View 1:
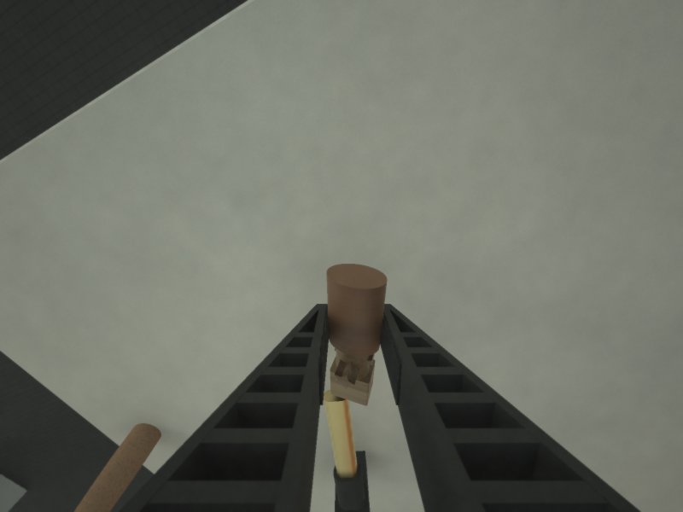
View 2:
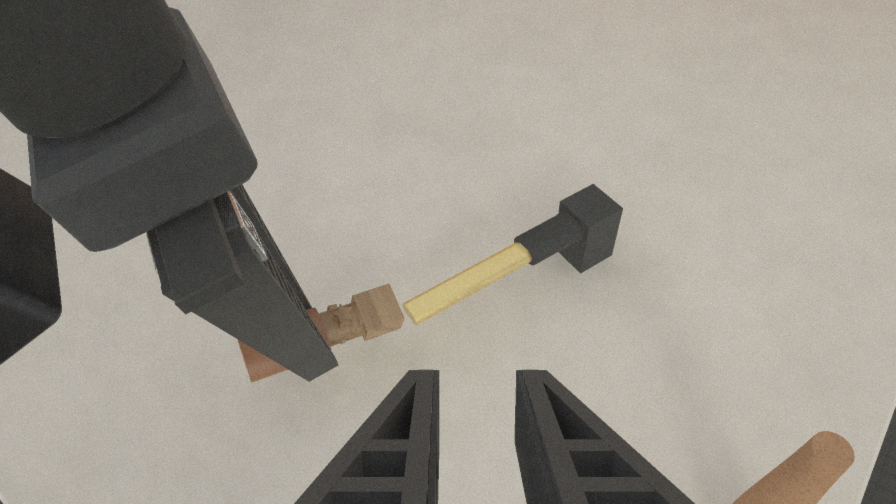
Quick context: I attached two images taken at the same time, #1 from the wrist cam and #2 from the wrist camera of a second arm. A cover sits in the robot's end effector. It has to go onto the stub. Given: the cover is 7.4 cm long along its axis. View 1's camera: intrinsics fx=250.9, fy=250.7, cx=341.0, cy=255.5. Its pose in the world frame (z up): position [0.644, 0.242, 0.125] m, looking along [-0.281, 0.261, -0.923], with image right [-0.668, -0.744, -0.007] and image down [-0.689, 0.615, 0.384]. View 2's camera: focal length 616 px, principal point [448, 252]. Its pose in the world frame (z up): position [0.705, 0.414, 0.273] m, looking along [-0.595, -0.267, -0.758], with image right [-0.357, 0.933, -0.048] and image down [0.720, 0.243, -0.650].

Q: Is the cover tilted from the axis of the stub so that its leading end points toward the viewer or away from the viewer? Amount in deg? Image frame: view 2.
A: Away, 3 deg
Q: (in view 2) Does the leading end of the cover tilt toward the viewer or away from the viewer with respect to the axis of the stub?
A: Away
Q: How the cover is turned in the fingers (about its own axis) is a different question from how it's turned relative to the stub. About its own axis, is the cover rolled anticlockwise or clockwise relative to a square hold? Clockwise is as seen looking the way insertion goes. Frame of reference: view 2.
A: Clockwise
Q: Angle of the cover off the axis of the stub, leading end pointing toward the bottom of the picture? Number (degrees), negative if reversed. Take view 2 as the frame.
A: 9
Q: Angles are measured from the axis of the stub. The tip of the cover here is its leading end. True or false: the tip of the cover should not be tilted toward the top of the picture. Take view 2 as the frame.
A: False
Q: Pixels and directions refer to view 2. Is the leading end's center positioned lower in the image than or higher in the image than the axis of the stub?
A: Higher
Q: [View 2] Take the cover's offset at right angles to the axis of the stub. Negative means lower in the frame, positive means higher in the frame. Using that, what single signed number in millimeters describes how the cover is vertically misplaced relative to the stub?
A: +6.9 mm
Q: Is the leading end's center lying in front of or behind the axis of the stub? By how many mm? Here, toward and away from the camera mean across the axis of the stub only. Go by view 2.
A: Behind, 6.1 mm
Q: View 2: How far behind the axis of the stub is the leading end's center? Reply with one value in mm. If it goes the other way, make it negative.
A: 6.1
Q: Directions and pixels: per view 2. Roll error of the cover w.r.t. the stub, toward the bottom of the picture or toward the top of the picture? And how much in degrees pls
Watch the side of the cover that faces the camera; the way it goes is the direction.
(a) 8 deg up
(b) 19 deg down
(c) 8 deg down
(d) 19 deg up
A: b
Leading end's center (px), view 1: [352, 388]
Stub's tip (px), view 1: [335, 395]
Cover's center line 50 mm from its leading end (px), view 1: [354, 319]
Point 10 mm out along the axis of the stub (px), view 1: [333, 381]
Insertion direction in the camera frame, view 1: [0.10, 0.92, 0.38]
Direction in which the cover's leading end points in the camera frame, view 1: [0.00, 0.86, 0.51]
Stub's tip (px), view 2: [409, 314]
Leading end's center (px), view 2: [395, 306]
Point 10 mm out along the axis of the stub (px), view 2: [391, 324]
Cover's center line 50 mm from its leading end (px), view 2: [295, 340]
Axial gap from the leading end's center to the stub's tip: 2.9 mm
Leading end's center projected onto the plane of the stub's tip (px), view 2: [400, 303]
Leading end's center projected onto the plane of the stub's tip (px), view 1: [352, 392]
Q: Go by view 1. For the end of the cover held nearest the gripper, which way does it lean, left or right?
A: right
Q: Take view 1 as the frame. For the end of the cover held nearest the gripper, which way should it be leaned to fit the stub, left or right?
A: left
